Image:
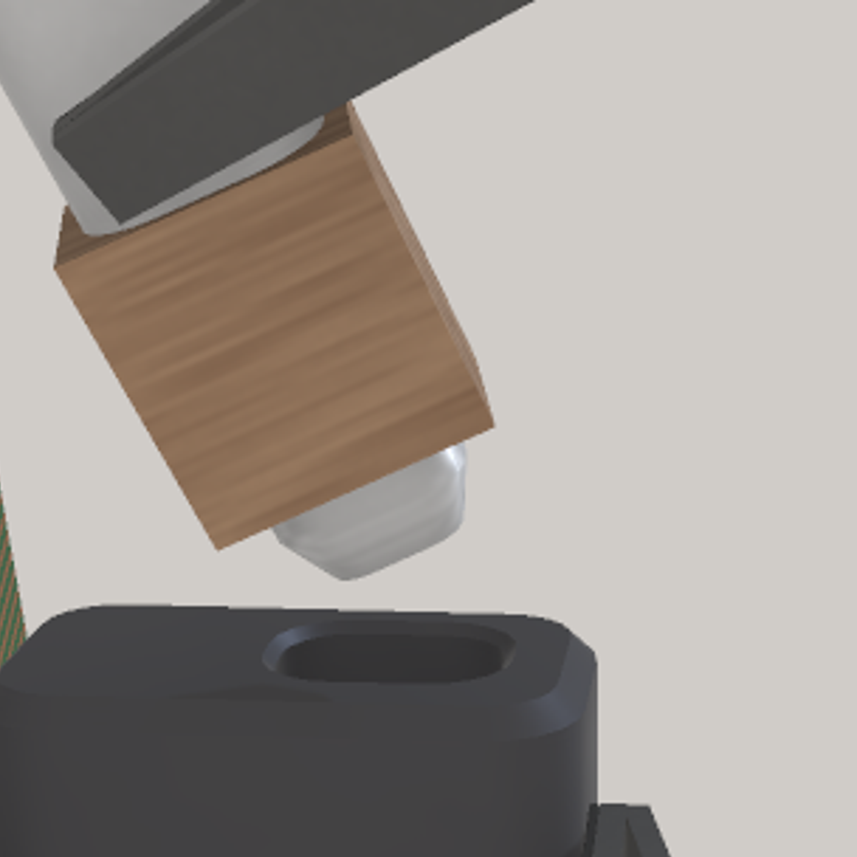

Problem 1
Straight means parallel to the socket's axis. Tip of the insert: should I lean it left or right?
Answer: Left.
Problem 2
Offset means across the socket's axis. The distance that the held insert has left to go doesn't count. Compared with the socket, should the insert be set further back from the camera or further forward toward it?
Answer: Further back
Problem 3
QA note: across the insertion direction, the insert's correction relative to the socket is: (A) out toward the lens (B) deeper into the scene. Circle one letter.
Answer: B
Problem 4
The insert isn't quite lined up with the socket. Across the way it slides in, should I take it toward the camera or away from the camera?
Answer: away
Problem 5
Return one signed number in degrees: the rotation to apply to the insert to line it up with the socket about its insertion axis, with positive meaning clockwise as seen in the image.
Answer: 11
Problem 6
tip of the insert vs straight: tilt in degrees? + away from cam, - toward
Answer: +8°
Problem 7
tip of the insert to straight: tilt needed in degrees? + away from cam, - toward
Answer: -8°
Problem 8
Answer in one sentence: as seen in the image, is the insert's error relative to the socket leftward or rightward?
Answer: Its error is rightward.
